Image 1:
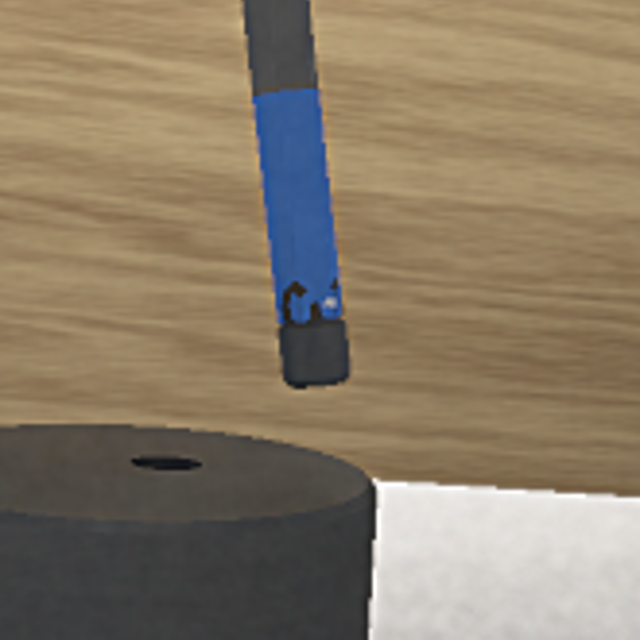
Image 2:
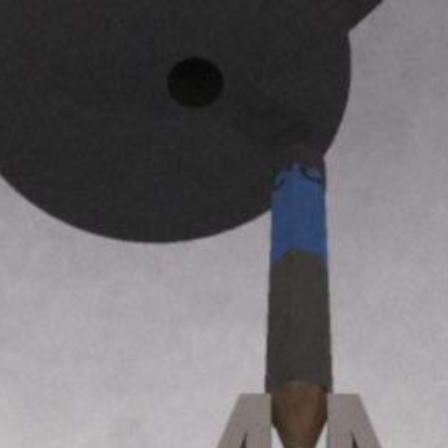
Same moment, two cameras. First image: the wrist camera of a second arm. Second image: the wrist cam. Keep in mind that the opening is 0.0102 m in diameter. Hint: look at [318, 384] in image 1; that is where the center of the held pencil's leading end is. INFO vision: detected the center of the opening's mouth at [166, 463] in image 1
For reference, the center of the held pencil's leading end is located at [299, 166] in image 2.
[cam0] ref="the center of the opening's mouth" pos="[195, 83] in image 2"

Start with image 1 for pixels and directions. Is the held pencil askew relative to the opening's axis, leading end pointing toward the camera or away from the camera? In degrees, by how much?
toward, 3°

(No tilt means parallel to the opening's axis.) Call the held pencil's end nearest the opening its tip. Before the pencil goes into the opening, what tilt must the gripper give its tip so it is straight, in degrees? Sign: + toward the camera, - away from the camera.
-3°
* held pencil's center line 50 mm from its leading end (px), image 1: [278, 23]
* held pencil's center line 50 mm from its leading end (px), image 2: [299, 303]
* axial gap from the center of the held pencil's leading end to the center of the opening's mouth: 12.2 mm
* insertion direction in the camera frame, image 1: [-0.05, 0.99, 0.15]
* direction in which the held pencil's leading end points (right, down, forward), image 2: [0.00, -0.55, 0.84]
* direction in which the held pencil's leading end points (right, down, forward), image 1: [0.12, 0.99, 0.09]
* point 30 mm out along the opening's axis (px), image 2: [204, 170]
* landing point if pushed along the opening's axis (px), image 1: [313, 470]
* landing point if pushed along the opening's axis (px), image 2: [291, 132]
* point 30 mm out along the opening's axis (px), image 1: [176, 250]
